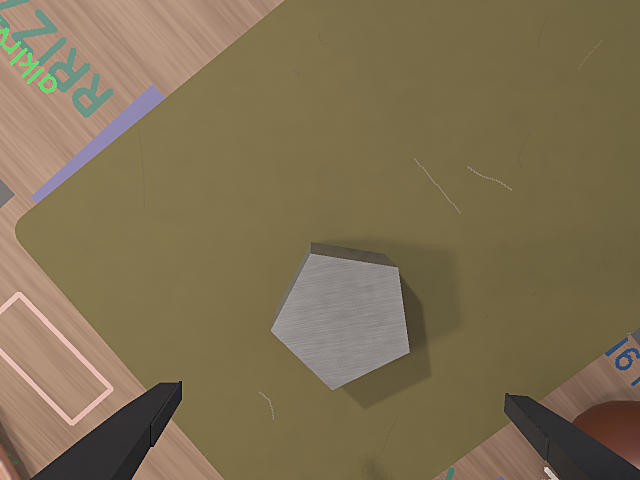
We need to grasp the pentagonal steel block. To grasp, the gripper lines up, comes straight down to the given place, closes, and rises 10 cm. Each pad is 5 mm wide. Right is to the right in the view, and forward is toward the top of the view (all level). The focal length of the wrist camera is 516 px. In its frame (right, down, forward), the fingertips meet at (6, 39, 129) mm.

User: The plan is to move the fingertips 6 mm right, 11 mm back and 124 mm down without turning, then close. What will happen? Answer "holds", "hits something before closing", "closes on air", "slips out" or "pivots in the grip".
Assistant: holds

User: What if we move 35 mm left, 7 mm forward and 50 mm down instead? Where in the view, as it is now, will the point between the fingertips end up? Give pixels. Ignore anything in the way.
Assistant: (233, 317)

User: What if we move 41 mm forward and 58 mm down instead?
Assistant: (335, 217)

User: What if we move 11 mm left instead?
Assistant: (299, 398)

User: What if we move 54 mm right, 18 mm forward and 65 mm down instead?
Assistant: (478, 278)

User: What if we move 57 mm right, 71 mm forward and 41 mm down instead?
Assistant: (517, 126)

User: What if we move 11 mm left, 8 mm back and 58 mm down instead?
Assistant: (304, 352)

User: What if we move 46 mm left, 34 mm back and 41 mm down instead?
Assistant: (198, 442)
